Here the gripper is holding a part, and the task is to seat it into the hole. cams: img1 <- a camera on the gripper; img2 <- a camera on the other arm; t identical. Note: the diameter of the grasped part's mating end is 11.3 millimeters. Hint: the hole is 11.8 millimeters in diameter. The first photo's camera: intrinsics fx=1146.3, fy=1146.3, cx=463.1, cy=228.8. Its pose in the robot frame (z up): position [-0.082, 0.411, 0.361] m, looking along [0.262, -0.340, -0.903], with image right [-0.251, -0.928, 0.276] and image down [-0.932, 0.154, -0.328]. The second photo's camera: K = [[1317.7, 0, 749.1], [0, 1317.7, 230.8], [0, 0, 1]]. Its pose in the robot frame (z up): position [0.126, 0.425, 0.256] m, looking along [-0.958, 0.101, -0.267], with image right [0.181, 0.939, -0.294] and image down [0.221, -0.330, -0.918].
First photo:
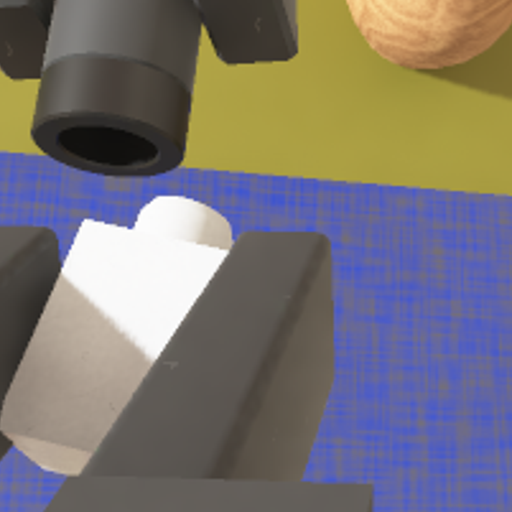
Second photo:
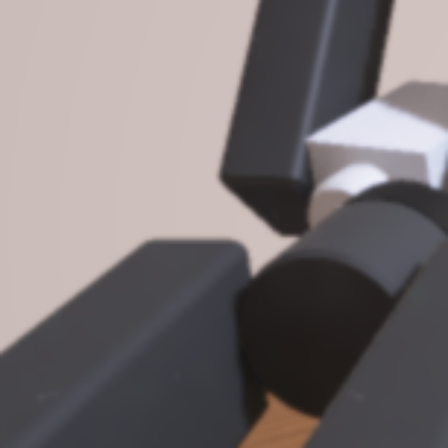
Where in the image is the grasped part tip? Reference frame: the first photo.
(191, 216)
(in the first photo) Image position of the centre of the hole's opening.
(108, 148)
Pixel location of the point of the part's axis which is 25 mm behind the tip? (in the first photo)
(114, 412)
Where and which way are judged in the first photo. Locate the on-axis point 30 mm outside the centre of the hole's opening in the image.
(69, 387)
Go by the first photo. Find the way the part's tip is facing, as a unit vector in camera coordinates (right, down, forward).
[0.24, -0.87, 0.44]
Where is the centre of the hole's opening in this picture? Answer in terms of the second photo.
(410, 255)
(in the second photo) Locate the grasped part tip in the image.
(343, 225)
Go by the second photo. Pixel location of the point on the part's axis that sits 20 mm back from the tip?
(428, 166)
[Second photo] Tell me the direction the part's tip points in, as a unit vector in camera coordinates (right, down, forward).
[-0.30, 0.40, -0.87]
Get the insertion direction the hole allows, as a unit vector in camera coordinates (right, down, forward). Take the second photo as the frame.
[-0.10, 0.32, -0.94]
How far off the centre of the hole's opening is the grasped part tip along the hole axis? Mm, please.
8.9 mm
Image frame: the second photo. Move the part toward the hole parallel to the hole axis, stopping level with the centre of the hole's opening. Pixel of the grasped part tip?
(313, 250)
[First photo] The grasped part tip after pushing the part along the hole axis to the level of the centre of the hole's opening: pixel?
(200, 149)
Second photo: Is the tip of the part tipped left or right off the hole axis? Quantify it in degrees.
left, 12°
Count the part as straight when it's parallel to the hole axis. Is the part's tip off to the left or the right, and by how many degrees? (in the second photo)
The left, 12°
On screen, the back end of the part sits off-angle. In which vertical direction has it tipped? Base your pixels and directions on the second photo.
Up
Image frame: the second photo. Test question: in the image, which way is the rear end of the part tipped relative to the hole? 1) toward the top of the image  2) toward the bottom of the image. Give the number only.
1
